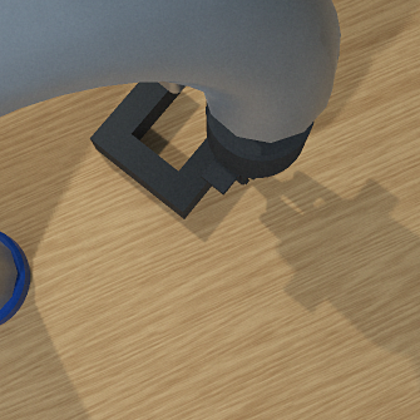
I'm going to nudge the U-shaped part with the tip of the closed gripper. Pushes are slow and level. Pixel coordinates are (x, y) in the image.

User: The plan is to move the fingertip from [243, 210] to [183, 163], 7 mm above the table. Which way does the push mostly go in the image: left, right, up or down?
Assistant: left

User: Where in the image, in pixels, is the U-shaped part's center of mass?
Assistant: [165, 146]

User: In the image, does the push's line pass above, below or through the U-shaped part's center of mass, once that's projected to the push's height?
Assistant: Through it

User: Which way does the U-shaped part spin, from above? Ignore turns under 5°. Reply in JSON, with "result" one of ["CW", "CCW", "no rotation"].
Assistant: {"result": "no rotation"}
